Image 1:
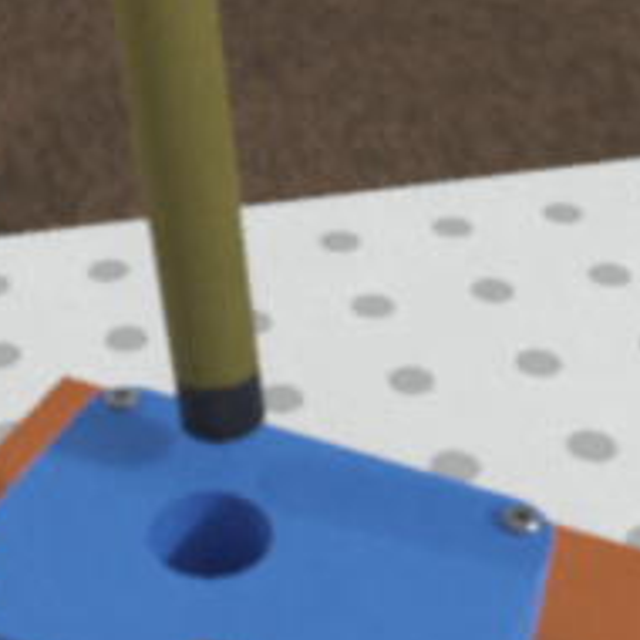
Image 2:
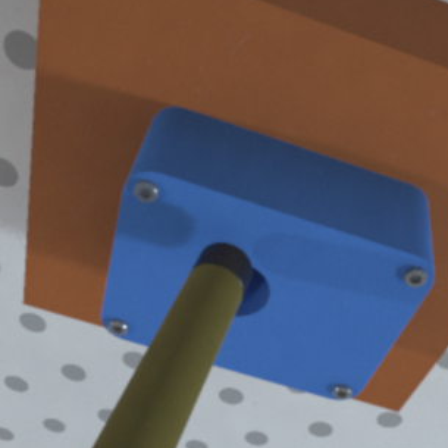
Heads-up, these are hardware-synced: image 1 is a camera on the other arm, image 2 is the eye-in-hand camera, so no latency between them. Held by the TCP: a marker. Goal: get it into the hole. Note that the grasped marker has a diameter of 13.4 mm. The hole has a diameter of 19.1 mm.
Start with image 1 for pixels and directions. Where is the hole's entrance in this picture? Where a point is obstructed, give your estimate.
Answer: (210, 533)

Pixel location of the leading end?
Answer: (224, 423)

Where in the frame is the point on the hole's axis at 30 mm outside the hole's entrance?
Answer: (206, 375)

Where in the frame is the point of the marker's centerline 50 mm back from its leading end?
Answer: (179, 114)

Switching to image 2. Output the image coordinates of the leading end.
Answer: (226, 264)

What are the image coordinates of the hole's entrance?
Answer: (234, 290)

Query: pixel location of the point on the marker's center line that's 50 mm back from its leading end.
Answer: (155, 406)

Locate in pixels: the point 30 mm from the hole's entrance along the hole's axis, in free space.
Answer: (217, 373)

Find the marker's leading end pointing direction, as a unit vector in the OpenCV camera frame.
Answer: [0.25, -0.66, 0.71]

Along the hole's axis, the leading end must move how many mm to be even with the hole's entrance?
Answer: 8.8 mm

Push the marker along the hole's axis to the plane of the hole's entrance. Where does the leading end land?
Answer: (231, 242)

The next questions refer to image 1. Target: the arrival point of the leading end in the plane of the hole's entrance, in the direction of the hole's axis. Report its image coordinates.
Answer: (224, 466)

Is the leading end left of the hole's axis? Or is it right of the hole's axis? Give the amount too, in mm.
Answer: right, 2.4 mm

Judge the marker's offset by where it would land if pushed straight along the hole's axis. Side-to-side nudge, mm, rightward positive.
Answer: -2.4 mm

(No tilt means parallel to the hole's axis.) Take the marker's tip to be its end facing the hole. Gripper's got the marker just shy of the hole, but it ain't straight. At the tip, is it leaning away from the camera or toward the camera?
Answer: Toward

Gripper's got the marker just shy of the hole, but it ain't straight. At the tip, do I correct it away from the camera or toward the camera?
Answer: Away

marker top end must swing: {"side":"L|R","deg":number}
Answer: {"side":"R","deg":6.2}

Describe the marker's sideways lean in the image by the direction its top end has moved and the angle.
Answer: Left, 6.2°

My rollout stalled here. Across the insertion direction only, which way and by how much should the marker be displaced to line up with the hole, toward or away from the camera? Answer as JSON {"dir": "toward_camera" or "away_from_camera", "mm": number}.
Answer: {"dir": "toward_camera", "mm": 15.5}

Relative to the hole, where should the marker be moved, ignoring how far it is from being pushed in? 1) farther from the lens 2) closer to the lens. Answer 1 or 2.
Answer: 2
